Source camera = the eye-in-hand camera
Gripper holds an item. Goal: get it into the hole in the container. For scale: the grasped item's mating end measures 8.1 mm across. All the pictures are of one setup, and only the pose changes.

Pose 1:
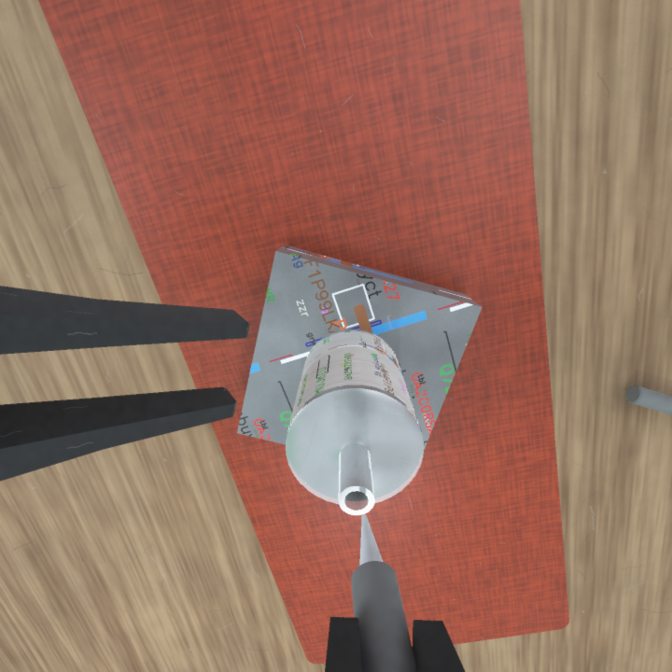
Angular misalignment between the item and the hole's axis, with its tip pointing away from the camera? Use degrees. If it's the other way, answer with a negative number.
4

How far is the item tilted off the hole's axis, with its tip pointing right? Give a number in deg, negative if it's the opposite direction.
-4

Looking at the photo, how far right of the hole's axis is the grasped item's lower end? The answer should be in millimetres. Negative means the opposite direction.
2

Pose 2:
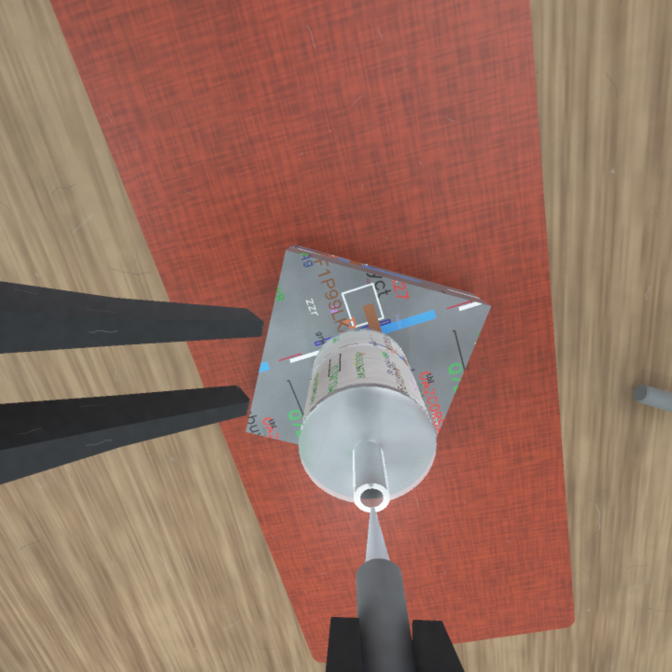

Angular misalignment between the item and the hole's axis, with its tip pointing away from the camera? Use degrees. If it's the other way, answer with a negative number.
0

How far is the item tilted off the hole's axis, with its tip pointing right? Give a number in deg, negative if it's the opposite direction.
0

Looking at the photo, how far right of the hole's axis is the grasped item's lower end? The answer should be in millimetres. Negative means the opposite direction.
0

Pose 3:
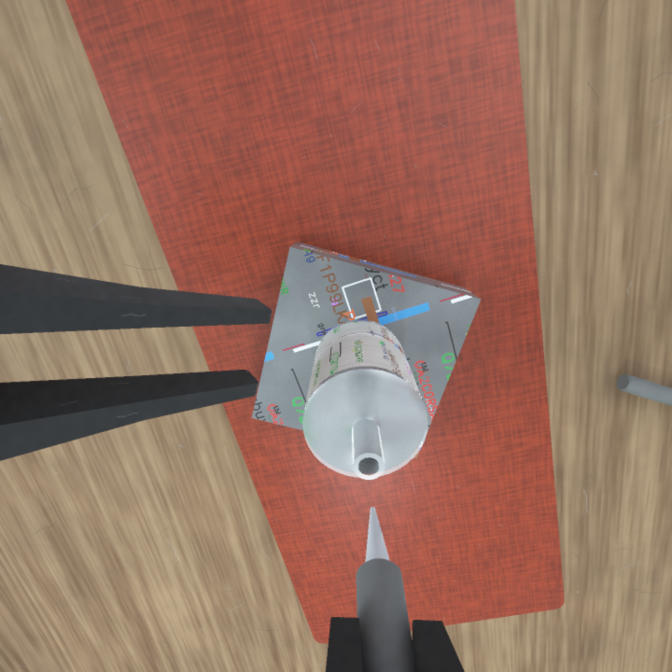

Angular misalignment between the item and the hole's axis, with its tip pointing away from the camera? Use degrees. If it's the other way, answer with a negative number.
0

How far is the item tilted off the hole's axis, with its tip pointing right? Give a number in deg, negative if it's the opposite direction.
0

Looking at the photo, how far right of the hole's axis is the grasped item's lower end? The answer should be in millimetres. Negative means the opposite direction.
0

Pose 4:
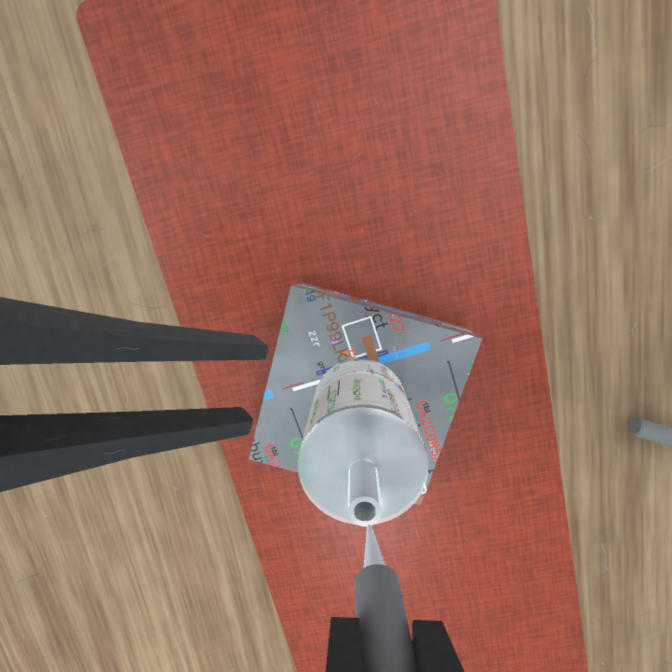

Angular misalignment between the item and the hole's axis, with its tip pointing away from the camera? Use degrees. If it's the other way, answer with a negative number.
3

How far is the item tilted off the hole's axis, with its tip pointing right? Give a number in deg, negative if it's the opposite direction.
-3

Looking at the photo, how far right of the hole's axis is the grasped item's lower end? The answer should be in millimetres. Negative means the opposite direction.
1

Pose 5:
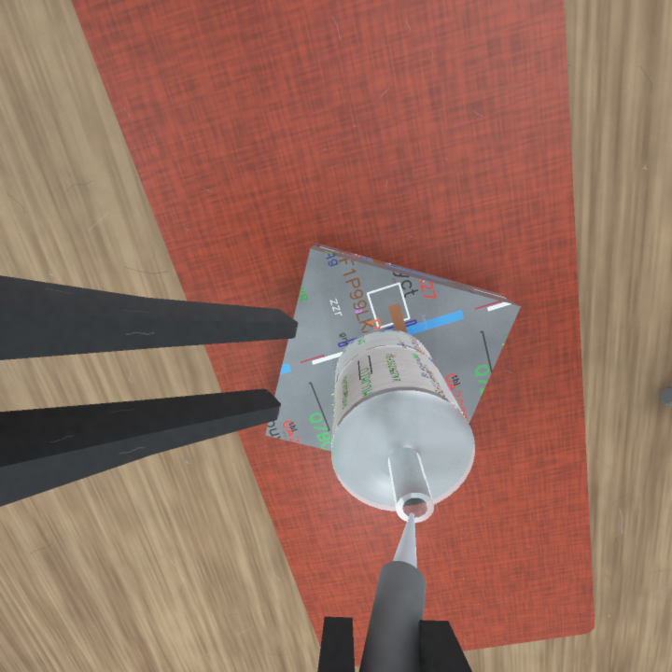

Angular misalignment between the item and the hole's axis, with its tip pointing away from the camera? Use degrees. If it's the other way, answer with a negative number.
5

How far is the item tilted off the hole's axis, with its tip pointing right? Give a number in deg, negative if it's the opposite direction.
15

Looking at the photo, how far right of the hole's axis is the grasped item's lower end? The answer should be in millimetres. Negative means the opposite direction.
-2

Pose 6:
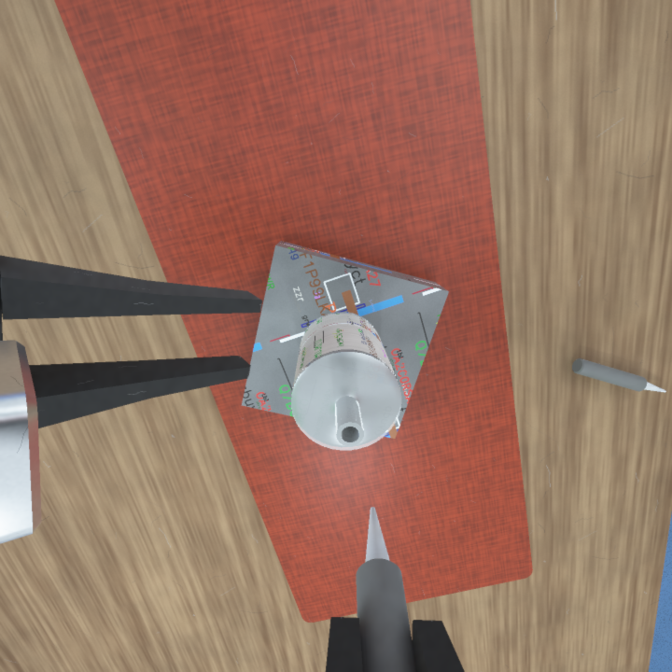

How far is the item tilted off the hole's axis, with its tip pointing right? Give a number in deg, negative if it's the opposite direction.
3

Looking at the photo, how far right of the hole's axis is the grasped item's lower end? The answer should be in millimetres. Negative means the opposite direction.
5

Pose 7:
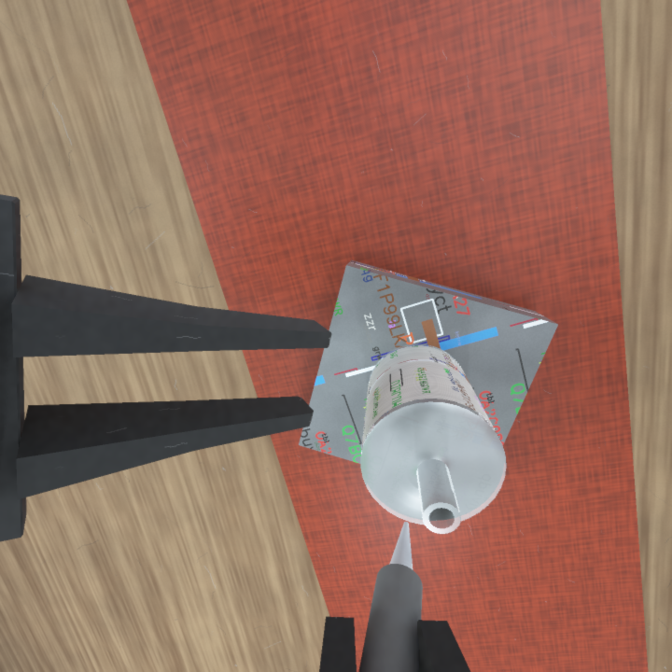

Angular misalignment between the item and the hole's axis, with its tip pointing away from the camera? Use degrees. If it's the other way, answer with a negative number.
5

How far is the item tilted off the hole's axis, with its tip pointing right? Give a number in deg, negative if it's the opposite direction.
7

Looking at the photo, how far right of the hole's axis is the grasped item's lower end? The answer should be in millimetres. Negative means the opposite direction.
-12

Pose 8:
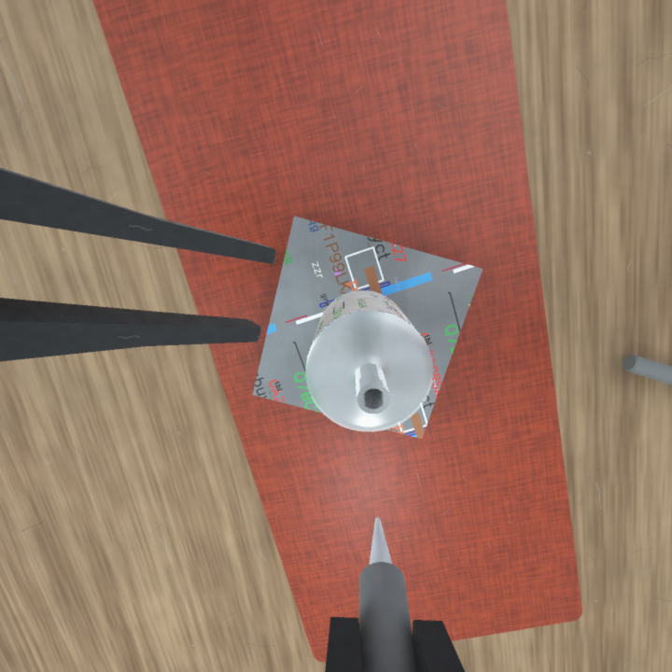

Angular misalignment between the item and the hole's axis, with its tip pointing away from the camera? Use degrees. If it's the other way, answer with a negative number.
1

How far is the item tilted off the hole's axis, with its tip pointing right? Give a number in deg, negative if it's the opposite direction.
2

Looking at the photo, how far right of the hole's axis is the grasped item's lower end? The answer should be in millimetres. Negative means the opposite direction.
-5
